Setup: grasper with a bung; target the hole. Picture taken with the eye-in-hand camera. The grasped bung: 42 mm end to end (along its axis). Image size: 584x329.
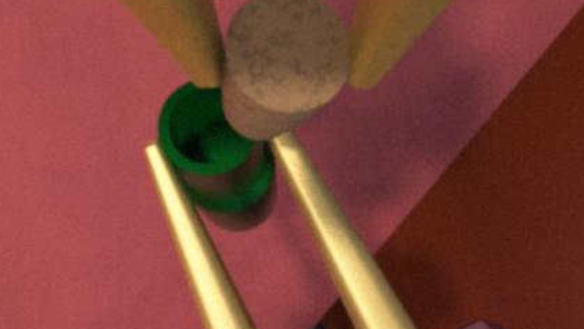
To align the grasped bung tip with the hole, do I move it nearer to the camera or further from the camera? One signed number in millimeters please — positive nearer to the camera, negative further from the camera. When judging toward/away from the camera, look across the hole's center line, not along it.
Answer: -6.1

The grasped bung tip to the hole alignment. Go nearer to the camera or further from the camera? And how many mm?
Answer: further, 6.1 mm

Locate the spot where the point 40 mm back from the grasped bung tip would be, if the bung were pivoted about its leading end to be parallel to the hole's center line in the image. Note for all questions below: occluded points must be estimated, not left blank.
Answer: (252, 41)

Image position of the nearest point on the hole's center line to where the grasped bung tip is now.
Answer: (195, 98)

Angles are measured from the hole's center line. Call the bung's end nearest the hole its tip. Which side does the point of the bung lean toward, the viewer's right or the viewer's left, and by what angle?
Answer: The viewer's left, 9°

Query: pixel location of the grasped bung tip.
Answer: (260, 103)

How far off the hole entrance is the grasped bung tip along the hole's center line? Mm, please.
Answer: 26.4 mm

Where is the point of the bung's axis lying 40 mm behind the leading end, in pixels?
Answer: (288, 52)

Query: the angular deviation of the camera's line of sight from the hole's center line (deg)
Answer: 17°

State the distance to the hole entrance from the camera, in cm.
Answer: 18.9 cm

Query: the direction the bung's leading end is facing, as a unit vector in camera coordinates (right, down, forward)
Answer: [-0.18, 0.14, 0.97]

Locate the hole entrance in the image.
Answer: (208, 125)

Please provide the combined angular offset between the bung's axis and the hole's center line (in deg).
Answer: 10°
